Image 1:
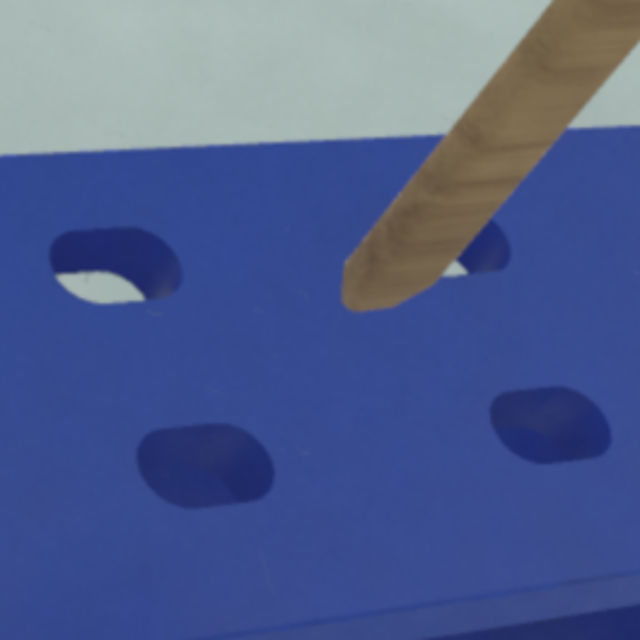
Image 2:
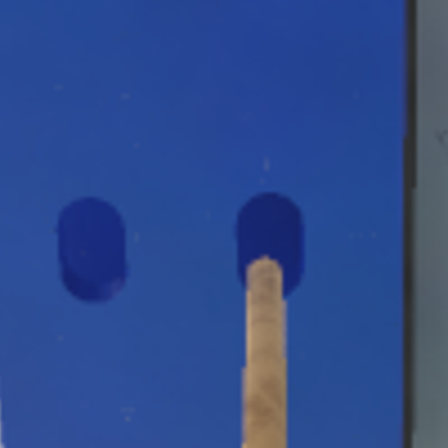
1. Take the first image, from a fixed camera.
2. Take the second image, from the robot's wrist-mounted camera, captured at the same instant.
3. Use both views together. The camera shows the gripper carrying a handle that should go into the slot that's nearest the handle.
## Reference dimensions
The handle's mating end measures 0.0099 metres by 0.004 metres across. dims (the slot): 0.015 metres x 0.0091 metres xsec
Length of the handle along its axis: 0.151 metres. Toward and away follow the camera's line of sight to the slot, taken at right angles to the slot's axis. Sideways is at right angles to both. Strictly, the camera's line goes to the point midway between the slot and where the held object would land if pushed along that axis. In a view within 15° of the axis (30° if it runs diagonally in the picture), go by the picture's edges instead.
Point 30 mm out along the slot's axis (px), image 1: [354, 279]
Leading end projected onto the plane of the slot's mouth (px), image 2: [266, 218]
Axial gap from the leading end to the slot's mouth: 26.2 mm
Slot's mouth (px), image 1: [206, 465]
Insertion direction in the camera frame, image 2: [0.00, -0.44, 0.90]
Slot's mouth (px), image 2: [270, 246]
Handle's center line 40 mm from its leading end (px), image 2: [266, 420]
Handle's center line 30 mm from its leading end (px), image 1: [551, 76]
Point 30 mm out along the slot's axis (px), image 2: [270, 327]
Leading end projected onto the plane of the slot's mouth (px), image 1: [239, 457]

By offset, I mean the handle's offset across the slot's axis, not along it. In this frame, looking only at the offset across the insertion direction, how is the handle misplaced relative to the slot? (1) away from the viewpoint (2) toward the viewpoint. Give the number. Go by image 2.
2

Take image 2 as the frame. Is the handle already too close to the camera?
Yes
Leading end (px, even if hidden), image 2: [266, 286]
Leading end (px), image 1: [369, 298]
